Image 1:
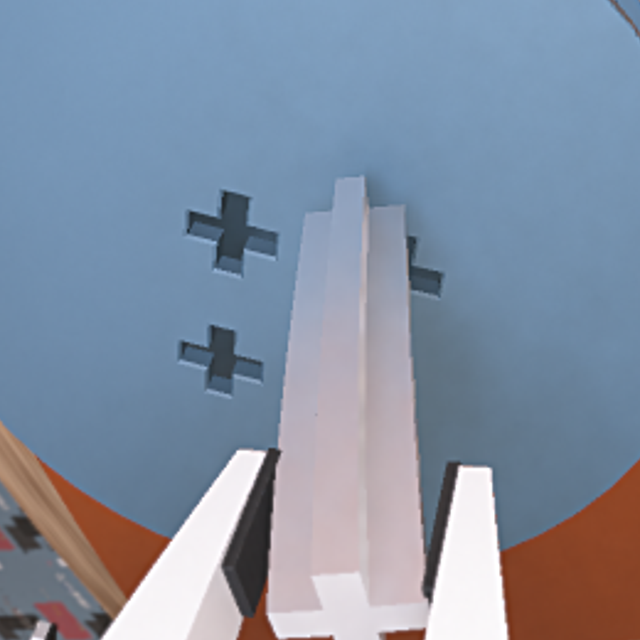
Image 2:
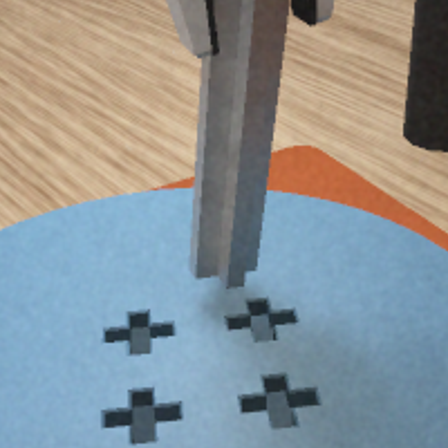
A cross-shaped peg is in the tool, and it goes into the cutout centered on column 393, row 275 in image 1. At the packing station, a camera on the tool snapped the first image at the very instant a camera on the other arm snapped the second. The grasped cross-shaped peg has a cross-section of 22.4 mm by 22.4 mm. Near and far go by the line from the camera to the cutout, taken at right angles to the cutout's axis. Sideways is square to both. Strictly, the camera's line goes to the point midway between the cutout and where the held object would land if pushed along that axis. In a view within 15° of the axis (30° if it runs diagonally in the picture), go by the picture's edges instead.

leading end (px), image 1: (356, 221)
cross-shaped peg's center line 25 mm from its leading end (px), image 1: (353, 287)
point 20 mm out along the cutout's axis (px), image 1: (382, 325)
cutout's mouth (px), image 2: (261, 319)
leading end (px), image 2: (222, 270)
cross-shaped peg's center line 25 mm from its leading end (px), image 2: (229, 202)
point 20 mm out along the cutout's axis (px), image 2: (260, 267)
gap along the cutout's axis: 8.8 mm
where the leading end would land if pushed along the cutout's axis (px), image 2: (224, 291)
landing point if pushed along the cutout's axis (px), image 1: (362, 201)
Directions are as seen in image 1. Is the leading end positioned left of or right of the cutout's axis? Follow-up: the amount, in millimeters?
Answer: 11.7 mm left
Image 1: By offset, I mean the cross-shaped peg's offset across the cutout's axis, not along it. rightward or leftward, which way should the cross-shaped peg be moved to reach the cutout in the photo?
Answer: rightward
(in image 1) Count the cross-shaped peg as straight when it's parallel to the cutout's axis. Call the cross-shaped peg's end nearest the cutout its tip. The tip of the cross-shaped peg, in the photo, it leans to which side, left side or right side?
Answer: left
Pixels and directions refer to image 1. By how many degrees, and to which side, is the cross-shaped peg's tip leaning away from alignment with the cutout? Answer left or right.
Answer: 8.0 degrees, left
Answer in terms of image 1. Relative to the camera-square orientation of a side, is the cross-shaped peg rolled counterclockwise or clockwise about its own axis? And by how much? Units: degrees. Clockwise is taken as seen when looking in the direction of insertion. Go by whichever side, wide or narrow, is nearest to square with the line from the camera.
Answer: 9.8° counterclockwise
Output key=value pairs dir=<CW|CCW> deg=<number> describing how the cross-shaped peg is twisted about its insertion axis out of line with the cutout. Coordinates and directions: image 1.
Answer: dir=CCW deg=16.3
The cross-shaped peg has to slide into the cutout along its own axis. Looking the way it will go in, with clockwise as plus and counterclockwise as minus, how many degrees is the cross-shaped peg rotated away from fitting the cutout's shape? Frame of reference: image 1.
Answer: -16.3°
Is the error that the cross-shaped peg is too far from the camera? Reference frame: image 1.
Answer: No
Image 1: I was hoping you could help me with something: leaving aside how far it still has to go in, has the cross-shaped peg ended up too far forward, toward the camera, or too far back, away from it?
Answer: forward
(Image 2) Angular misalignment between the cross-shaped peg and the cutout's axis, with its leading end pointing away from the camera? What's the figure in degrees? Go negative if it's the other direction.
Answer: -1.3
